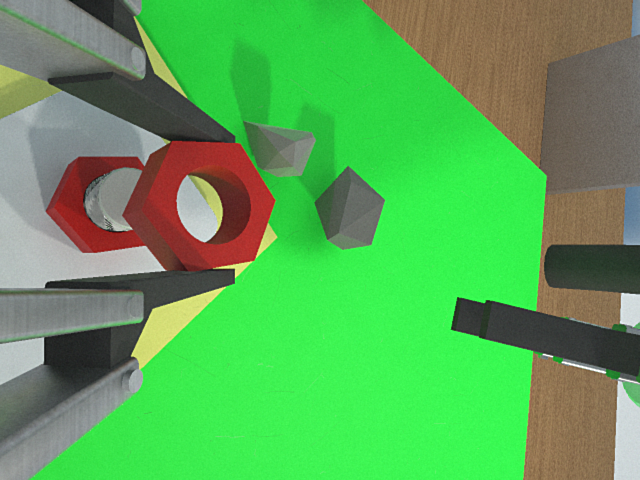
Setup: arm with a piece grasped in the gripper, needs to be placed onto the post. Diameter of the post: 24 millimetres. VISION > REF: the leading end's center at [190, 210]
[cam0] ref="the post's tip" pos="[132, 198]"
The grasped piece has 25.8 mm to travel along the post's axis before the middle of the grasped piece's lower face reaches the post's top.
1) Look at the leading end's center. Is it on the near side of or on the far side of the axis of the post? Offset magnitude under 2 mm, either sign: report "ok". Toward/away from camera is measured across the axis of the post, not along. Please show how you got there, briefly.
Leading end at [190, 210], post at [132, 198]
Gap along the axis ≈ 25.8 mm
Pushed straight on, it lands at [161, 215]
Its miss has a component of 22.8 px to the far side
Scale that way ≈ 2.62 px/mm
Offset = 22.8 / 2.62 = 8.7 mm
Answer: Far side

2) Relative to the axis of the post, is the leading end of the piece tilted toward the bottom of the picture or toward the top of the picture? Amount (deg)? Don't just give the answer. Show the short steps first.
Leading end at [190, 210]
20 mm back along its center line: [215, 204]
If it were straight, that would be at [217, 205]
The difference has a component of 1.3 px toward the top of the picture
At about 3.26 px/mm, that's 1.3 / 3.26 = 0.4 mm
Its tail end leans asin(0.4 / 20) = 1° that way, so its leading end points toward the bottom of the picture
Answer: Down, 1°

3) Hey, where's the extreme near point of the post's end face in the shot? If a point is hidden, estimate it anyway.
[102, 204]

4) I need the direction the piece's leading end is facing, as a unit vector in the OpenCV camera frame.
[-0.64, 0.03, 0.77]

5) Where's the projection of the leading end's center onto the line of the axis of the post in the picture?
[158, 190]

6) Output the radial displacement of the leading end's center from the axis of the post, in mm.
12.5 mm

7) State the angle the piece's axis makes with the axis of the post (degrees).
2°
